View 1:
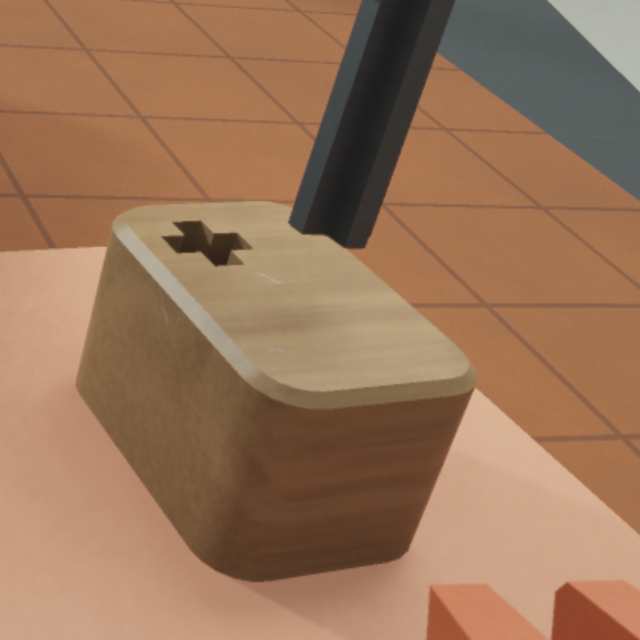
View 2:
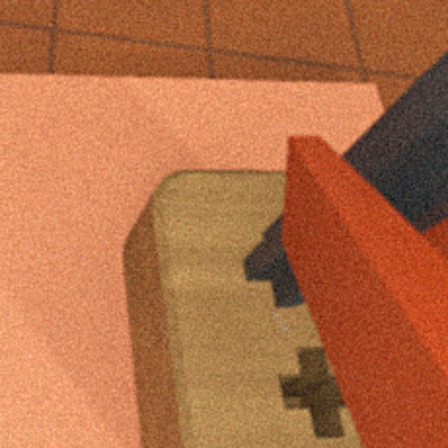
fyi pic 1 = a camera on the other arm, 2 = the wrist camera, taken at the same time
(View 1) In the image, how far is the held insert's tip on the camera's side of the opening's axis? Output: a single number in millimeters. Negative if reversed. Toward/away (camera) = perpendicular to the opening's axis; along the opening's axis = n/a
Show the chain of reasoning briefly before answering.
View 1: tip at [328, 232], opening at [207, 242]
View 2: tip at [278, 269], opening at [319, 390]
Let g be the gap along the axis, d the offset away from view 1's camera, and s the offset to the right in view 1
s ≈ 18.3 mm
In view 1 it looks 6.5 mm out along the axis: 0.9 g + 0.44 d - 0.02 s = 6.5
In view 2 it looks 3.7 mm out along the axis: 0.44 g - 0.76 d - 0.48 s = 3.7
Solving: g = 12.2 mm, d = -9.4 mm
Answer: +9.4
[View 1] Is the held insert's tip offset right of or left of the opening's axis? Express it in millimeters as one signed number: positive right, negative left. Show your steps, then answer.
Tip at [328, 232], opening at [207, 242]
Gap along the axis ≈ 12.2 mm
Pushed straight in, it lands at [307, 297]
Its miss has a component of 111.2 px right
Scale that way ≈ 6.08 px/mm
Offset = 111.2 / 6.08 = 18.3 mm
Answer: +18.3
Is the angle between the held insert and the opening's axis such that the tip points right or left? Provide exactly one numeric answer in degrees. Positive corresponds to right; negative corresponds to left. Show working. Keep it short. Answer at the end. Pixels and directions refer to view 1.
Tip at [328, 232]
30 mm back along its center line: [390, 51]
If it were straight, that would be at [385, 56]
The difference has a component of 5.0 px right
At about 6.89 px/mm, that's 5.0 / 6.89 = 0.7 mm
Its rear end leans asin(0.7 / 30) = 1° that way, so its tip points left
Answer: -1
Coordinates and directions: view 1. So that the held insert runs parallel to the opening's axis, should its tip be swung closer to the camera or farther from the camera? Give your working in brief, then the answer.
Tip at [328, 232]
30 mm back along its center line: [390, 51]
If it were straight, that would be at [385, 56]
The difference has a component of 8.1 px farther from the camera
At about 2.02 px/mm, that's 8.1 / 2.02 = 4.0 mm
Its rear end leans asin(4.0 / 30) = 8° that way, so its tip points closer to the camera
Answer: farther
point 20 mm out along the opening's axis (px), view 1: [236, 137]
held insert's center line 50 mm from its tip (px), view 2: [376, 193]
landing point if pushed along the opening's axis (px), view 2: [257, 288]
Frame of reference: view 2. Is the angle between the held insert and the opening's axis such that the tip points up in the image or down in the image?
up
